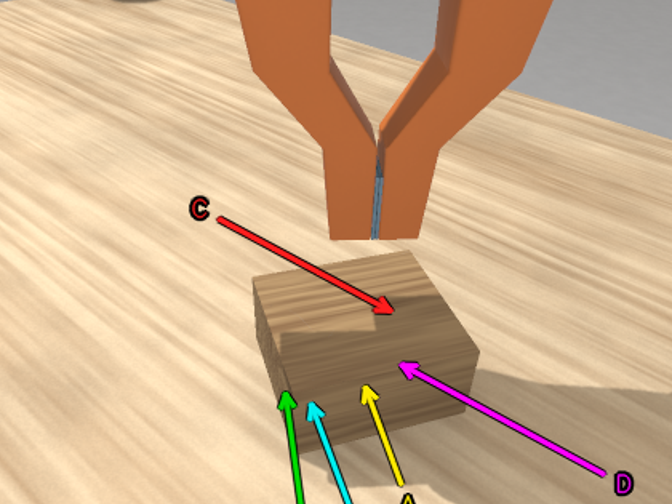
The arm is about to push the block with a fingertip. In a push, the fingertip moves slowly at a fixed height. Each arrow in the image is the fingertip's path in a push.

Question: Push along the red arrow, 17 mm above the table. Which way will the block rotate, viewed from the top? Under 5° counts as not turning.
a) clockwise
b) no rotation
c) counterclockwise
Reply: a
